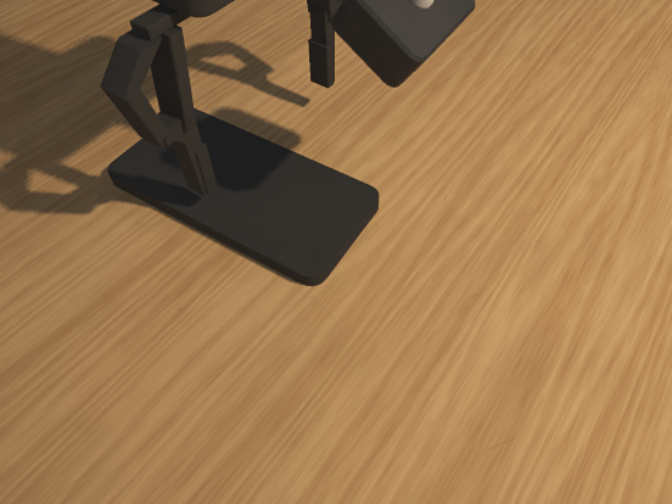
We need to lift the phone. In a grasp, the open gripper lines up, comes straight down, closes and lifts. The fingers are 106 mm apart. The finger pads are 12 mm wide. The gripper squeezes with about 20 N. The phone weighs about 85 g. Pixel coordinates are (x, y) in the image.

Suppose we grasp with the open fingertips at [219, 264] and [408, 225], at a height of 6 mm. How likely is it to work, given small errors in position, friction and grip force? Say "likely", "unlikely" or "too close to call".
unlikely
